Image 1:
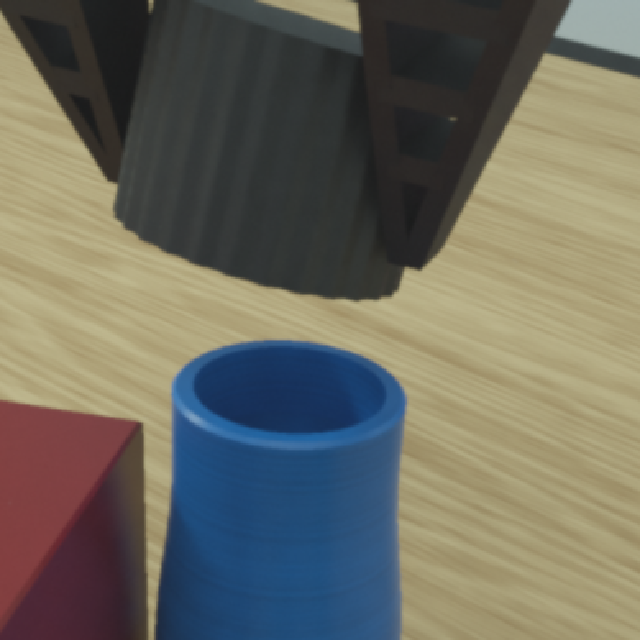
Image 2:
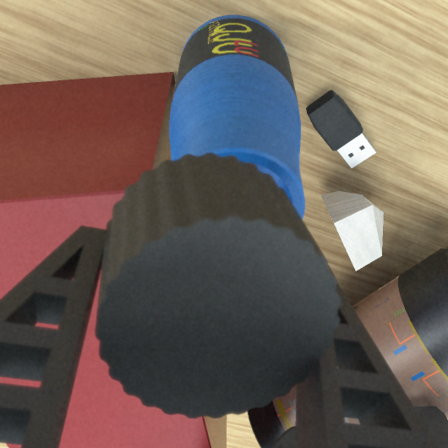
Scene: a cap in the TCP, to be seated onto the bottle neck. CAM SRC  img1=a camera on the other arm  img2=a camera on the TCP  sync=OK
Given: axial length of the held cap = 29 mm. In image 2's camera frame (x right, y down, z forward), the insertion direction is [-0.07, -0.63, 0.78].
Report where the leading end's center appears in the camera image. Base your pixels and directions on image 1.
(258, 247)
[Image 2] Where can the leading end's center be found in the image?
(204, 244)
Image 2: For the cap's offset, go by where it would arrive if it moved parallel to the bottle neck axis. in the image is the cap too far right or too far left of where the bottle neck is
too far left
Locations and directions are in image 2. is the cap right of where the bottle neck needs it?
no
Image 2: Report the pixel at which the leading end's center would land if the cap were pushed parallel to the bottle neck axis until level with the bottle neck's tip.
(207, 195)
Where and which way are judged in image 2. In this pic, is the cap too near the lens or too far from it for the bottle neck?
Too near
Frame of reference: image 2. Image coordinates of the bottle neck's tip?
(236, 210)
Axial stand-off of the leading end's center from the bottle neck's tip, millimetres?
18.0 mm
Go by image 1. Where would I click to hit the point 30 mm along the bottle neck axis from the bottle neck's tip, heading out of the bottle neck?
(300, 177)
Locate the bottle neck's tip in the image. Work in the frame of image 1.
(290, 387)
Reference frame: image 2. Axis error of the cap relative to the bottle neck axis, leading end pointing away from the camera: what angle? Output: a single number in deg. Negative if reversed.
11
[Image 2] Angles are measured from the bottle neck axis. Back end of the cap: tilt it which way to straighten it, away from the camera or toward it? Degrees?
Away from the camera, 11°
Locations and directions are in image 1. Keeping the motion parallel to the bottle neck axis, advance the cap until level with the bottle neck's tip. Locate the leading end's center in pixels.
(255, 366)
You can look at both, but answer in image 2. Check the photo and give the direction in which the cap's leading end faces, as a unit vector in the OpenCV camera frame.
[-0.23, -0.46, 0.86]
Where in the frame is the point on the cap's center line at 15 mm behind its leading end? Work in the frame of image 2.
(213, 282)
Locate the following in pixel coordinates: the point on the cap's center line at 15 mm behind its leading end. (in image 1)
(285, 138)
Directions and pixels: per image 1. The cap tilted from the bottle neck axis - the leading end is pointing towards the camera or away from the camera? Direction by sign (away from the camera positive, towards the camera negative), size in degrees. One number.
-8
